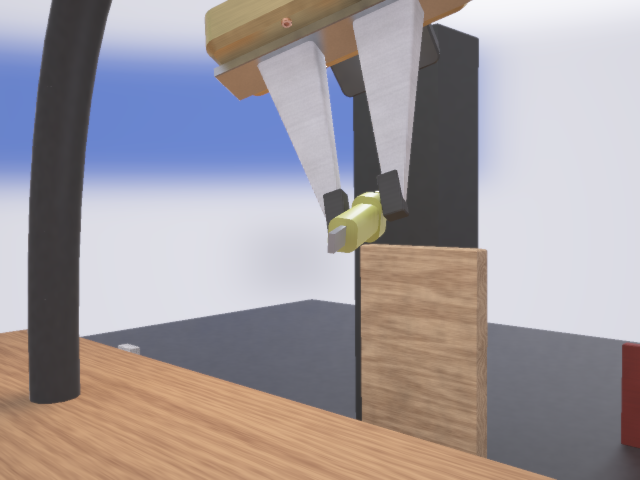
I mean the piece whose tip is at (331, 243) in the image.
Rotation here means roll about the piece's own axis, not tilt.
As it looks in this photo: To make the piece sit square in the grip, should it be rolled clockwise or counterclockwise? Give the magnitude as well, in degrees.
24.3 degrees counterclockwise
